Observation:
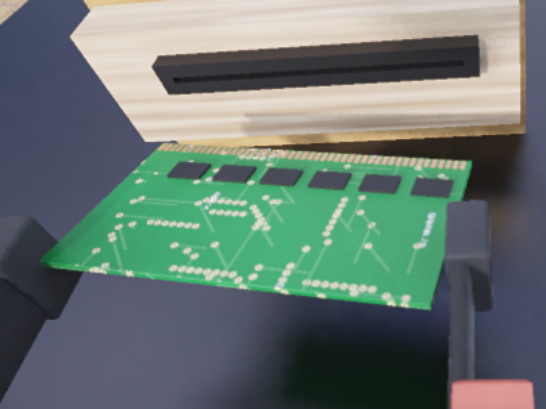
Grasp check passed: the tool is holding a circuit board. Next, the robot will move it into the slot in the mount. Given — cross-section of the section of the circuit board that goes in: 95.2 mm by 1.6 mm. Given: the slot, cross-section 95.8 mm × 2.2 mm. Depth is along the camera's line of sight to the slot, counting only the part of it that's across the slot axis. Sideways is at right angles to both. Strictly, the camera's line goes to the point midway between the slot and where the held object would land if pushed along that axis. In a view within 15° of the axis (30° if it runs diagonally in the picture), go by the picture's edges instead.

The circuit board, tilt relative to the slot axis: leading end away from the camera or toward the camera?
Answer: away
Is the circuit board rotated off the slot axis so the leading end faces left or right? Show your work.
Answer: Leading end at (309, 153)
50 mm back along its center line: (223, 280)
If it were straight, that would be at (266, 307)
The difference has a component of 48.8 px left
At about 4.61 px/mm, that's 48.8 / 4.61 = 10.6 mm
Its tail end leans asin(10.6 / 50) = 12° that way, so its leading end points right
Answer: right
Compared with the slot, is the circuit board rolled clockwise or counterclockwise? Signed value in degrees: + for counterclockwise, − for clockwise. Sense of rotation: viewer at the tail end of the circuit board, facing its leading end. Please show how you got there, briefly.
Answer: Across its leading end, its midline runs from (171, 145) to (463, 162)
Matched to the slot, that would run from (172, 147) to (462, 160)
So it's rolled about 1° clockwise
Answer: -1
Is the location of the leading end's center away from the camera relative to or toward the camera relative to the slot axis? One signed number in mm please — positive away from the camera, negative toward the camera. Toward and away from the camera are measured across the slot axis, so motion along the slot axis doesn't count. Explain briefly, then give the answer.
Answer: Leading end at (309, 153), slot at (314, 72)
Gap along the axis ≈ 32.1 mm
Pushed straight in, it lands at (329, 83)
Its miss has a component of 6.0 px away from the camera
Scale that way ≈ 2.38 px/mm
Offset = 6.0 / 2.38 = 2.5 mm
Answer: +2.5
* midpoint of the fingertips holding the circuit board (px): (250, 237)
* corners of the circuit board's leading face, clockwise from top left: (170, 143), (462, 160), (463, 165), (172, 147)
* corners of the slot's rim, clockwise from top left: (177, 77), (457, 60), (458, 66), (180, 83)
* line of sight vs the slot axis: 40°
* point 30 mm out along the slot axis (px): (294, 137)
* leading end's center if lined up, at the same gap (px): (293, 142)
